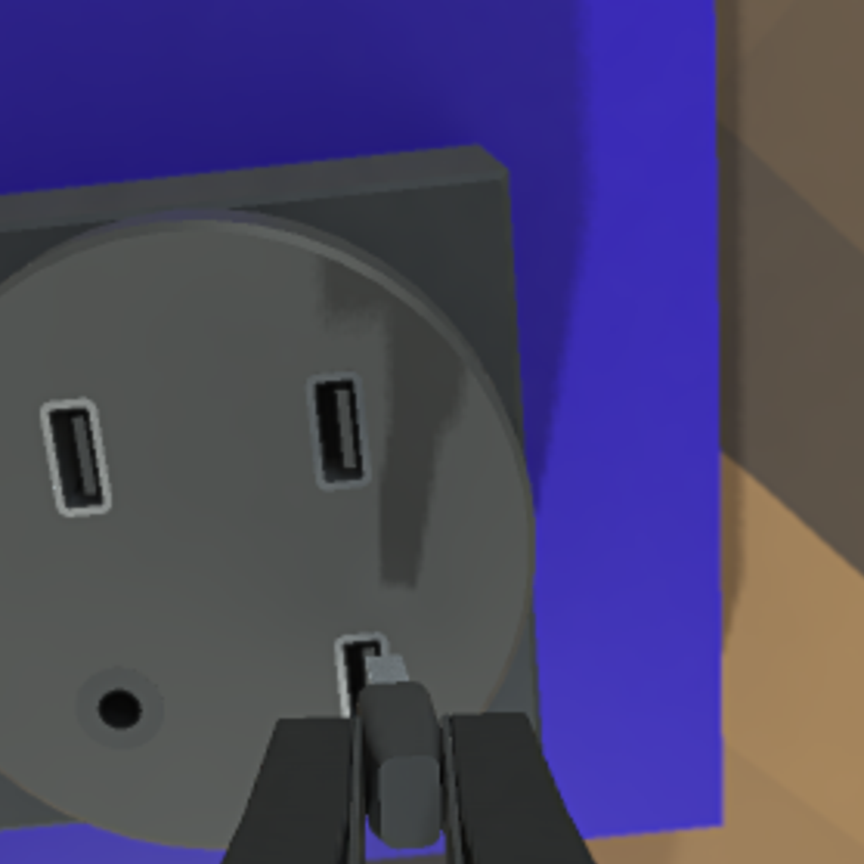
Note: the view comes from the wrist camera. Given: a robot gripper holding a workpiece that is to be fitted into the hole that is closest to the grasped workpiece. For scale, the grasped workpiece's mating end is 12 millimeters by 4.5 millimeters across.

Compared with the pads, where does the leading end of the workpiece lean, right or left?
Left
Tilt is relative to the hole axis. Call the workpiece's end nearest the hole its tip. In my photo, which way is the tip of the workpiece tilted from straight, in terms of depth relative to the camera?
Away from the camera
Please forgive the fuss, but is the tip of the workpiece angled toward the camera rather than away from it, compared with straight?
No
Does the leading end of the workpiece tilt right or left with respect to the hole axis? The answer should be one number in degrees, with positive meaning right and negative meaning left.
-3.5
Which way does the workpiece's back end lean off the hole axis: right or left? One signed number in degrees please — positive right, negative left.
3.5
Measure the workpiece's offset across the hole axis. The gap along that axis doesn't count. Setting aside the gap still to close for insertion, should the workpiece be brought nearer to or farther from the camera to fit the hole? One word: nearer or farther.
farther
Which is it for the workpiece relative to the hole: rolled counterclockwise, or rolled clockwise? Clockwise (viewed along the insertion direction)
Clockwise
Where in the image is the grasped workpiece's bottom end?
(385, 700)
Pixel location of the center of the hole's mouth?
(365, 685)
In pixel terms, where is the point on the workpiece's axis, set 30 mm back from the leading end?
(410, 801)
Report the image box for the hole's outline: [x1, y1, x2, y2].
[341, 639, 389, 730]
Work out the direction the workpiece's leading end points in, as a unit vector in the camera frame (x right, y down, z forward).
[-0.07, -0.37, 0.93]
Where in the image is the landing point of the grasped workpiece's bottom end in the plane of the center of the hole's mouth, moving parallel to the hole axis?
(383, 670)
